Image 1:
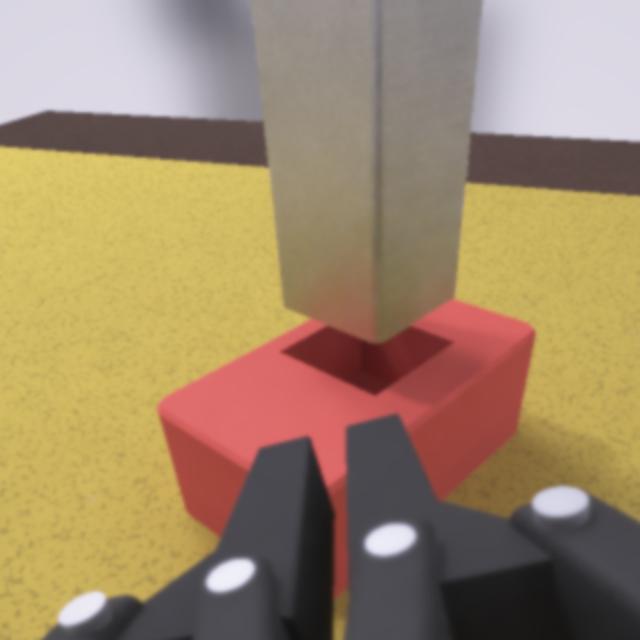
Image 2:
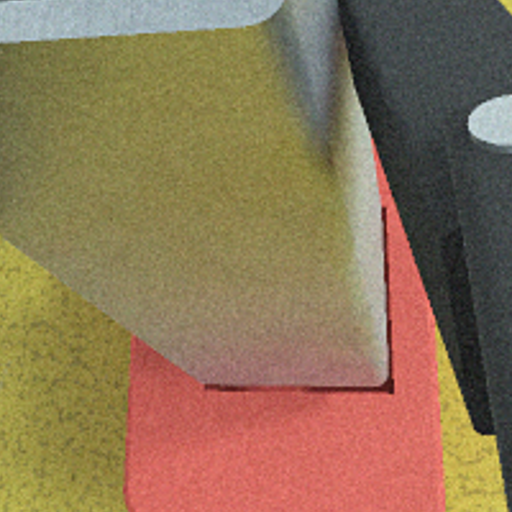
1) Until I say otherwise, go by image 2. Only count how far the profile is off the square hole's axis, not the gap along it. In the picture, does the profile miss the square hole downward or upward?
It misses downward in the picture.

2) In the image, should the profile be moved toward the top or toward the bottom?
Top

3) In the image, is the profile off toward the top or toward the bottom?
Bottom

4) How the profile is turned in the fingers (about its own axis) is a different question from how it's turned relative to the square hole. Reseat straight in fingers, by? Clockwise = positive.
-12°
